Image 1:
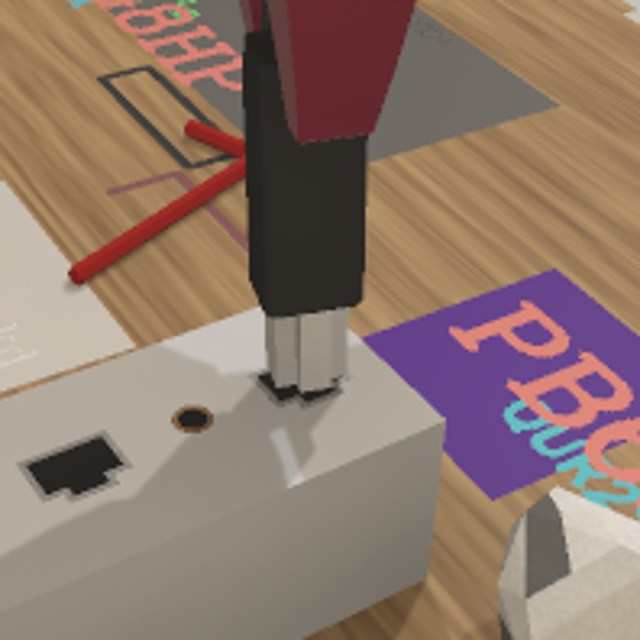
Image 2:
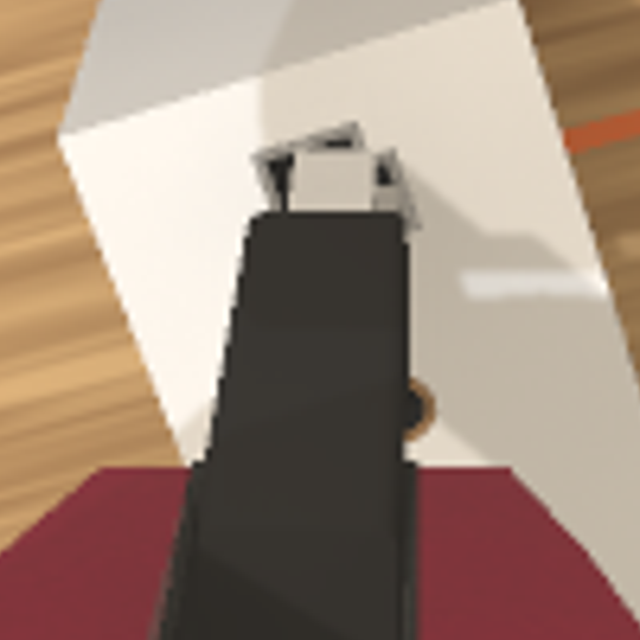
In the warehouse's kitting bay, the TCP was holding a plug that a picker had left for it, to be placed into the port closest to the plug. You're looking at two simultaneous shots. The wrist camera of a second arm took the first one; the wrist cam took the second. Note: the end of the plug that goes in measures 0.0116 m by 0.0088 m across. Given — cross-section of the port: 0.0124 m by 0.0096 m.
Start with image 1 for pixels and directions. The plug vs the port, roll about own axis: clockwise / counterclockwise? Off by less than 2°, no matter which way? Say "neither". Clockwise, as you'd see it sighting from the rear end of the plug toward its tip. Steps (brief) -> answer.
Across its tip, its midline runs from [271, 376] to [341, 364]
Matched to the port, that would run from [275, 382] to [336, 359]
So it's rolled about 17° clockwise
Answer: clockwise
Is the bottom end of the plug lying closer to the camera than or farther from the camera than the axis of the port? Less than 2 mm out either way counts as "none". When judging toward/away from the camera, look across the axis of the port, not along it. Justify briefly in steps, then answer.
Image 1: tip at [306, 370], port at [301, 376]
Image 2: tip at [336, 212], port at [330, 212]
Let g be the gap along the axis, d the offset away from image 1's camera, and s the offset to the right in image 1
s ≈ 0.8 mm
In image 1 it looks 0.9 mm out along the axis: 0.77 g + 0.64 d = 0.9
In image 2 it looks 0.5 mm across the axis (right is positive): -0.96 d + 0.29 s = 0.5
Solving: g = 1.4 mm, d = -0.3 mm
Answer: none
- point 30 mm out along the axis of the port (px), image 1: [305, 219]
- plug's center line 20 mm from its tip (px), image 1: [305, 264]
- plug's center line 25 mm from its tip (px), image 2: [322, 366]
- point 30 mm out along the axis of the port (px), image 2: [334, 395]
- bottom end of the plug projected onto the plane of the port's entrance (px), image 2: [335, 204]
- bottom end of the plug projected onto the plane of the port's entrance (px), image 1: [306, 377]
